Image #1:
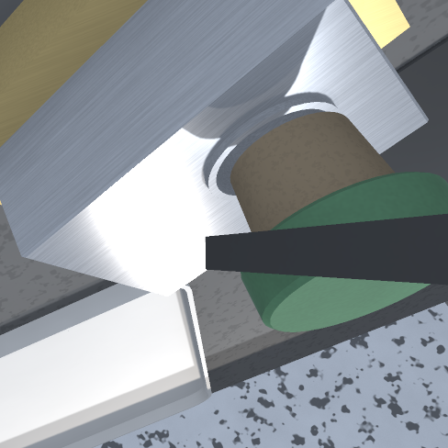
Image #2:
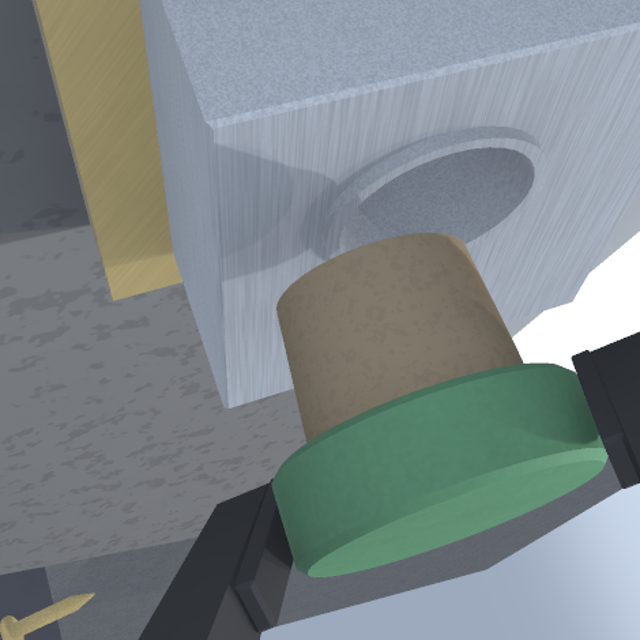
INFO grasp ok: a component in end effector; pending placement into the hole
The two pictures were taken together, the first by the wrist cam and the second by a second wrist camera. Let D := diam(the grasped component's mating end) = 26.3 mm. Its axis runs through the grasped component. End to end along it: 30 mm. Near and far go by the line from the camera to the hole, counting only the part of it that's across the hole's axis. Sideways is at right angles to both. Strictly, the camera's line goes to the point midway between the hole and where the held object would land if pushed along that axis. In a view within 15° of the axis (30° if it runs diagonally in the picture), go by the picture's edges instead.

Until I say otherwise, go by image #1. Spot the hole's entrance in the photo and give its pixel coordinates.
(273, 155)

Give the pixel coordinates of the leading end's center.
(289, 155)

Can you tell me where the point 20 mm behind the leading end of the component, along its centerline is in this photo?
(339, 238)

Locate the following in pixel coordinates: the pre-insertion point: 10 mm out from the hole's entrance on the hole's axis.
(297, 189)

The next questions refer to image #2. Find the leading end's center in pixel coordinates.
(372, 282)

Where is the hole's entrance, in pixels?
(438, 211)

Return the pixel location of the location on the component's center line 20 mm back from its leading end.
(428, 436)

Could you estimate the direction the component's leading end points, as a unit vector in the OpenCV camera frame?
[-0.34, -0.88, 0.34]

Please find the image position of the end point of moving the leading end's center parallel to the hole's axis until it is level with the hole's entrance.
(347, 220)

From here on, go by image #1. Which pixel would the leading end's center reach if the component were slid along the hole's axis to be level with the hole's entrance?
(266, 123)

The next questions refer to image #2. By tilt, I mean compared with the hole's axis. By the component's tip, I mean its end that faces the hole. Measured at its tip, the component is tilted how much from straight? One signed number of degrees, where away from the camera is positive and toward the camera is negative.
-3°

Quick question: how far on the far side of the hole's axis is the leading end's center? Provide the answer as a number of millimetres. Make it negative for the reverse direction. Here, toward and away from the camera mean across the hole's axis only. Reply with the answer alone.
-7.9
